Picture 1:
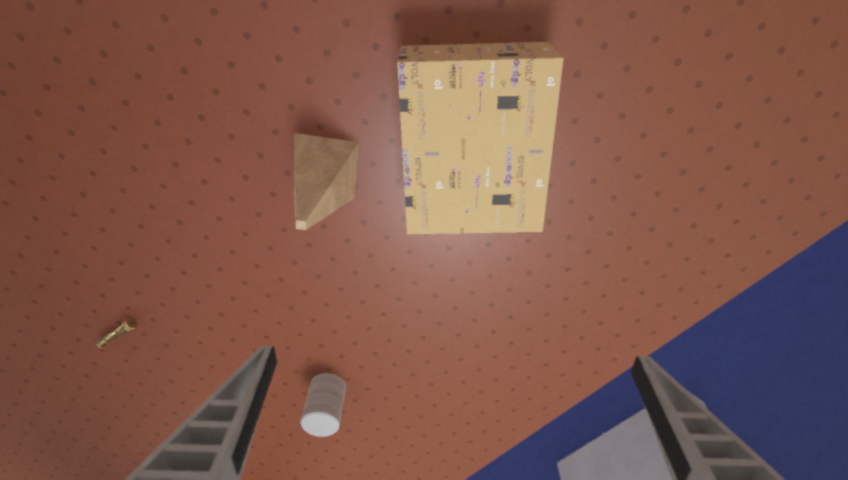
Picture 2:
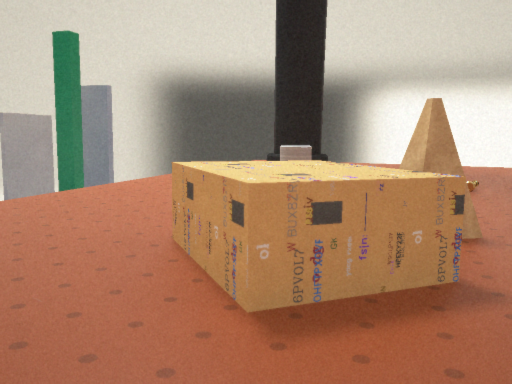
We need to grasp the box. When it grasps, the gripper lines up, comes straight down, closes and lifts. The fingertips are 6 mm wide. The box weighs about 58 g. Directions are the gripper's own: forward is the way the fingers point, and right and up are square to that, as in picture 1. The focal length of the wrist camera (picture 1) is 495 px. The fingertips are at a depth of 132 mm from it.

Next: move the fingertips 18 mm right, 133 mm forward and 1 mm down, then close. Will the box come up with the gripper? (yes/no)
no
